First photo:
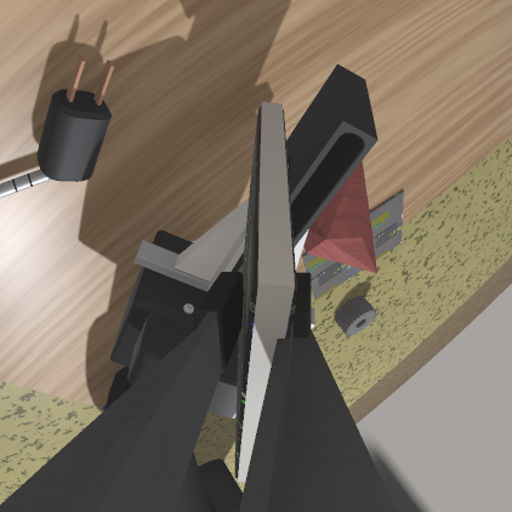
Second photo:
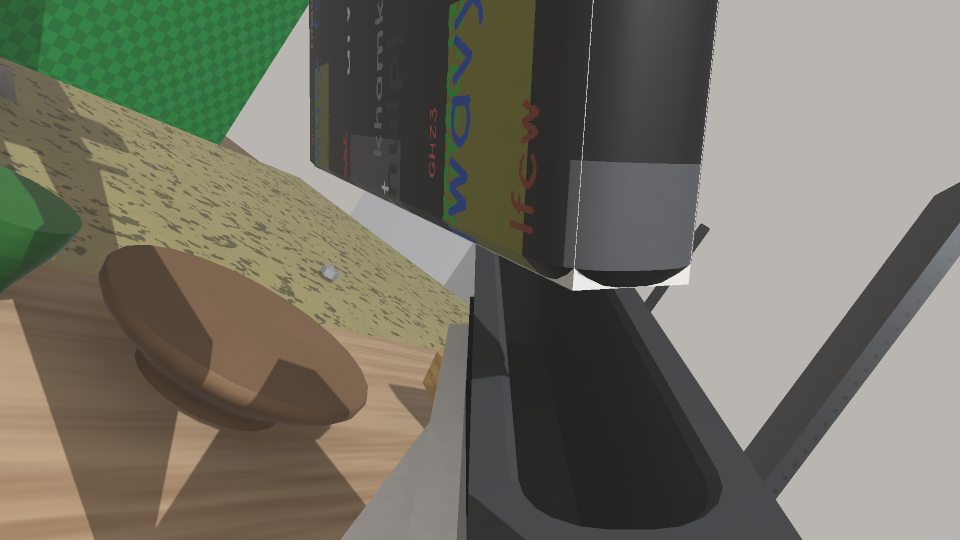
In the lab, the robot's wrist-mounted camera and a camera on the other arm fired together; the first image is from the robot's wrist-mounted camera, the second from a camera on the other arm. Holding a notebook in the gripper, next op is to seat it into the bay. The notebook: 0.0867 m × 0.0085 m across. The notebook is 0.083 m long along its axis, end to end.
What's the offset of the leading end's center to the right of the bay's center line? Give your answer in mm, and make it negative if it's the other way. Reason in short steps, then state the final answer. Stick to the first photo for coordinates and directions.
Leading end at (259, 213), bay at (293, 221)
Gap along the axis ≈ 5.5 mm
Pushed straight in, it lands at (260, 203)
Its miss has a component of 34.7 px to the left
Scale that way ≈ 2.65 px/mm
Offset = 34.7 / 2.65 = 13.1 mm
Answer: -13.1

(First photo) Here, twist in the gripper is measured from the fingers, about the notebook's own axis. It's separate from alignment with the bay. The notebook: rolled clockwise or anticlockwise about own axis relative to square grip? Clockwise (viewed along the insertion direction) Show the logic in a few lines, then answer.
Across its leading end, its midline runs from (250, 212) to (267, 214)
Square in the fingers, that would run from (250, 213) to (267, 212)
So it's rolled about 9° clockwise
Answer: clockwise

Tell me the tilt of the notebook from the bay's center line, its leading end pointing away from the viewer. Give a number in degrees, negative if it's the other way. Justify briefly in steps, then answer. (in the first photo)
Leading end at (259, 213)
50 mm back along its center line: (257, 314)
If it were straight, that would be at (243, 321)
The difference has a component of 8.1 px toward the viewer
At about 2.13 px/mm, that's 8.1 / 2.13 = 3.8 mm
Its rear end leans asin(3.8 / 50) = 4° that way, so its leading end points away from the viewer
Answer: 4

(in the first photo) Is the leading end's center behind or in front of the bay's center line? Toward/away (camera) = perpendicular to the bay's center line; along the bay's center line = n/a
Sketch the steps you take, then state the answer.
The first photo: leading end at (259, 213), bay at (293, 221)
The second photo: leading end at (402, 193), bay at (541, 247)
Let g be the gap along the axis, d the offset away from the first photo's camera, and s the offset to the right in the first photo
s ≈ -13.1 mm
In the first photo it looks -2.1 mm out along the axis: 0.64 g + 0.76 d + 0.04 s = -2.1
In the second photo it looks 5.3 mm out along the axis: 0.96 g - 0.24 d + 0.13 s = 5.3
Solving: g = 5.6 mm, d = -6.8 mm
Answer: in front

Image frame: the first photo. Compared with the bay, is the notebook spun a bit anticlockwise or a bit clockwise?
anticlockwise

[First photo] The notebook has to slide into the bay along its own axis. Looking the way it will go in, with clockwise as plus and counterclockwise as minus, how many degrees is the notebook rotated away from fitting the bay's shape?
-21°
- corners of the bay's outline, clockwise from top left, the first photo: (344, 131), (367, 143), (255, 289), (236, 282)
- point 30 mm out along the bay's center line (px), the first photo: (289, 278)
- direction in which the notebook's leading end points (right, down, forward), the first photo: [-0.06, -0.66, 0.75]
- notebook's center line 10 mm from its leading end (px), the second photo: (404, 95)
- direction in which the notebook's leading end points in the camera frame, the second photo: [-0.04, 0.98, 0.19]
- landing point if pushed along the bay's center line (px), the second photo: (404, 244)
